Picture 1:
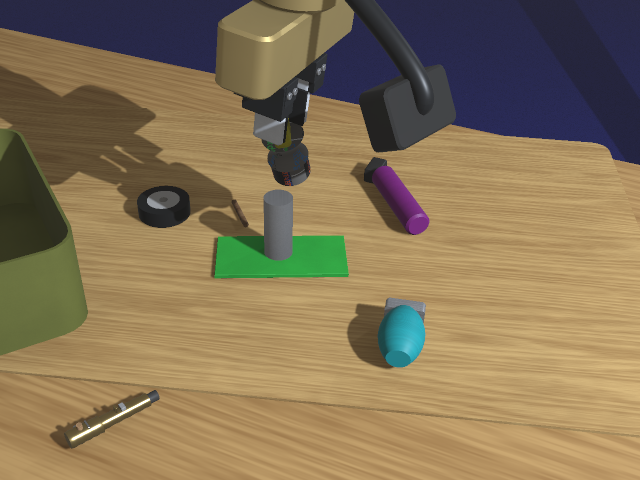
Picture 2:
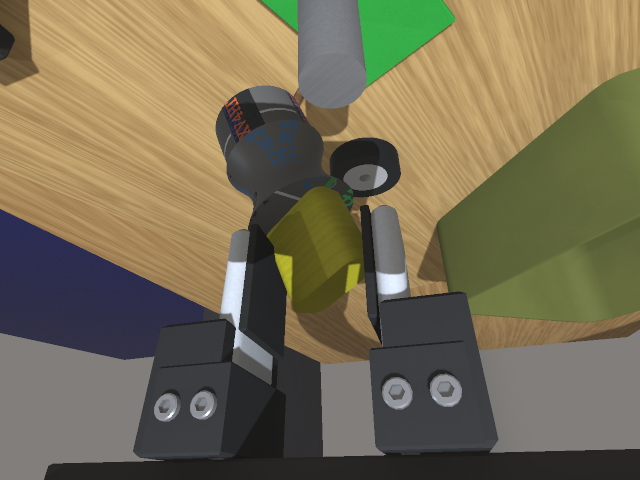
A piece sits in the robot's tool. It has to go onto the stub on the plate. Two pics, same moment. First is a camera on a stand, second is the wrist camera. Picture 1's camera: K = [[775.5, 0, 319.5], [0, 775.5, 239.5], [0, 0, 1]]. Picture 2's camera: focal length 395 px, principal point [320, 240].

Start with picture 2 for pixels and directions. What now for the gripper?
Tilt the piece's tail end 20° to the left and 7° further from the camera, pivoting on its leading end. Move the piece 25 mm to the right and 11 mm nearer to the camera. Then push it straight on.
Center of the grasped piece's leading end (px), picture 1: [291, 171]
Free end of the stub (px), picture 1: [278, 197]
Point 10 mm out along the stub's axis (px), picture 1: [278, 186]
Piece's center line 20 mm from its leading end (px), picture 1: [287, 155]
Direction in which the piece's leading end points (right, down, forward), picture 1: [0.14, 0.56, 0.82]
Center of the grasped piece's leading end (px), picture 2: [259, 124]
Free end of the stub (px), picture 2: [332, 82]
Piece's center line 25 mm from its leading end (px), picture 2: [282, 174]
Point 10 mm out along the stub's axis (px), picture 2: [333, 104]
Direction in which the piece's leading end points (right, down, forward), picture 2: [-0.37, -0.78, 0.50]
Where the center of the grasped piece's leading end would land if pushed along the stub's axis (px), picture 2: [260, 106]
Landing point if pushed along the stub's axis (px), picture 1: [291, 180]
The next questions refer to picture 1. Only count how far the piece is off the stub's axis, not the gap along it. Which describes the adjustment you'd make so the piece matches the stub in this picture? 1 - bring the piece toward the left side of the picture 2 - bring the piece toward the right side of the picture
1
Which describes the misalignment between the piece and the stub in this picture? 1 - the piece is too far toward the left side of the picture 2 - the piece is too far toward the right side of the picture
2
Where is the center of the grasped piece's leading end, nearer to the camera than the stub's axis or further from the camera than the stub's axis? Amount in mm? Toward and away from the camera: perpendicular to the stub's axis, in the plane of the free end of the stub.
25 mm further
